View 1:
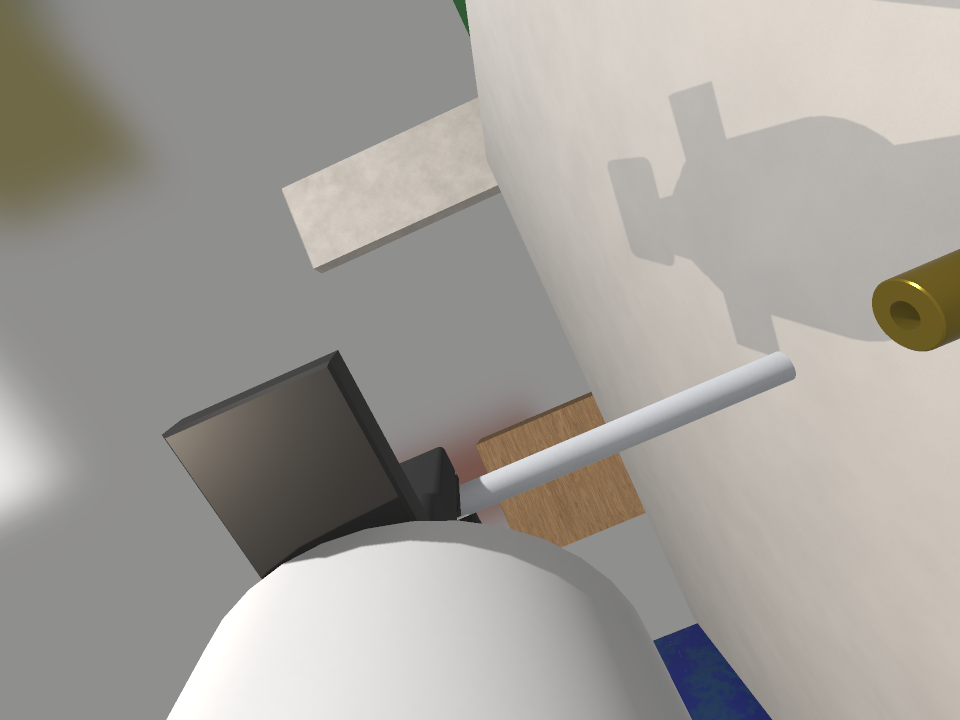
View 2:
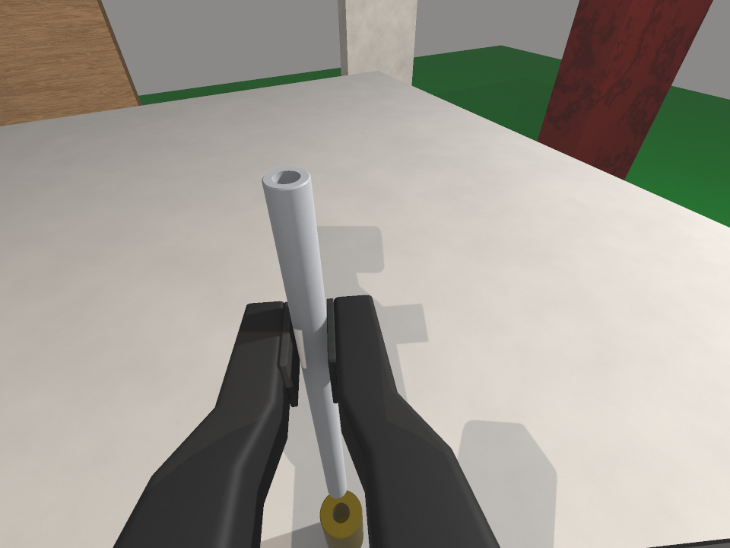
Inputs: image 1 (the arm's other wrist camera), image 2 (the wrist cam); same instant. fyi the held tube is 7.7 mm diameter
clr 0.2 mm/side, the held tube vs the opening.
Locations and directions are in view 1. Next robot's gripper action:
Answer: It's lined up and straight, so guide it straight in.
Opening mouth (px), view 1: [904, 315]
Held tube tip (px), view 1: [784, 365]
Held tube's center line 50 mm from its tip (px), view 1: [596, 444]
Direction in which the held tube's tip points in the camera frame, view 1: [0.92, -0.40, -0.05]
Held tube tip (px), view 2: [337, 487]
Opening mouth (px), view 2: [341, 512]
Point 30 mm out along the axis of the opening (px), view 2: [337, 488]
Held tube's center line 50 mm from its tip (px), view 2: [327, 428]
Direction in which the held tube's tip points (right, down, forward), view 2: [0.02, 0.75, 0.66]
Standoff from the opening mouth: 30.8 mm
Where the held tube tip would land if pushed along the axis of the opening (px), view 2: [341, 512]
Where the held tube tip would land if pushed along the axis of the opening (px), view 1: [904, 315]
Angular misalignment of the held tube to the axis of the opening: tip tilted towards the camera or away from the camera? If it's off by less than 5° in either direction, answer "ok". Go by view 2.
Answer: ok
